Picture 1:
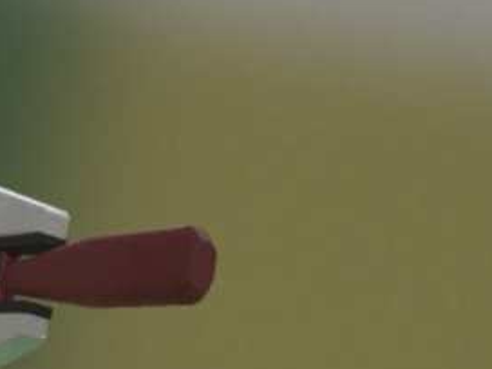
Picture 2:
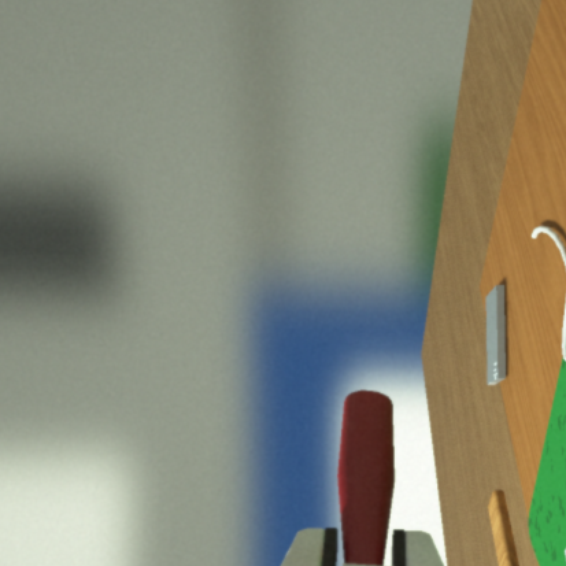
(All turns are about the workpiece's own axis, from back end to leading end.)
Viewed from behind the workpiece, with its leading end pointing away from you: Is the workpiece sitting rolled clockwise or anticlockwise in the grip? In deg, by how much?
clockwise, 4°
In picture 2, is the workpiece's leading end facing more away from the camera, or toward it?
away
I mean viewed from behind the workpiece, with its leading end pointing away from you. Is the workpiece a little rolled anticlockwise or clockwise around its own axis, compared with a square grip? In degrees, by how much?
clockwise, 4°
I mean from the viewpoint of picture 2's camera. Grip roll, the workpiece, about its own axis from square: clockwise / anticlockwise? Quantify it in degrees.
clockwise, 4°
